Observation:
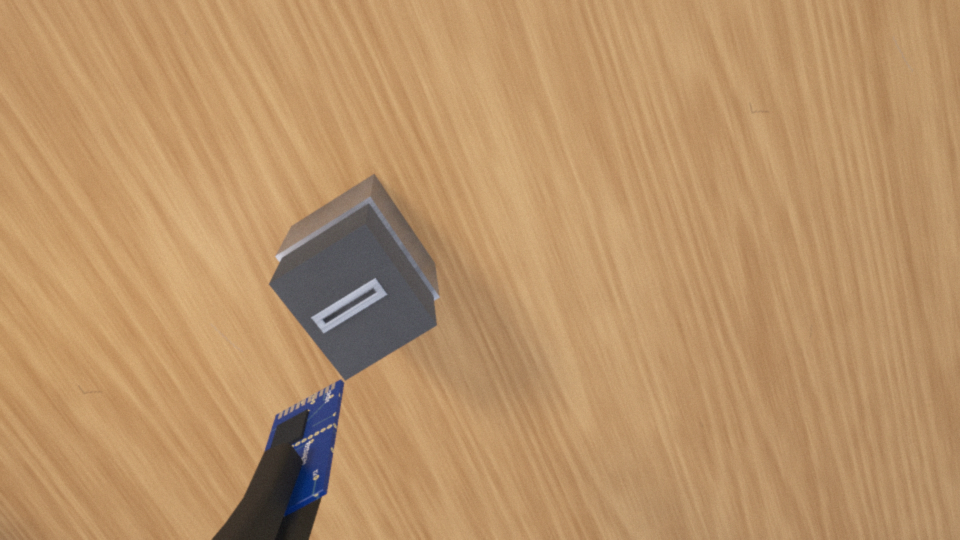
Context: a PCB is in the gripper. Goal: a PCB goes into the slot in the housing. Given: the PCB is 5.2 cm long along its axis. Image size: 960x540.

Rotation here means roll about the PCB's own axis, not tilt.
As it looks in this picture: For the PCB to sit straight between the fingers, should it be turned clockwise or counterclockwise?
clockwise
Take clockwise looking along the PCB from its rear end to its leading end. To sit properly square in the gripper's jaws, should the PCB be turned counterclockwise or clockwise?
clockwise
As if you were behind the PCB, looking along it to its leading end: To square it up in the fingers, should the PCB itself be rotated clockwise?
yes
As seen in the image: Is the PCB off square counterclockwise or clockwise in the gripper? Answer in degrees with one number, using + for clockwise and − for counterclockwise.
-3
